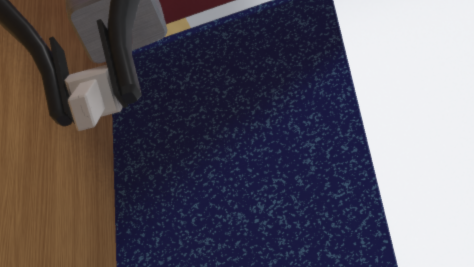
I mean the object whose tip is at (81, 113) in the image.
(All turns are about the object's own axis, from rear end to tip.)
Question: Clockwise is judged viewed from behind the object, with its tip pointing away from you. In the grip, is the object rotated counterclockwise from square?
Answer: yes

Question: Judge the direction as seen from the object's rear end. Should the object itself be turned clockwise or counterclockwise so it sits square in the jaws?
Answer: clockwise
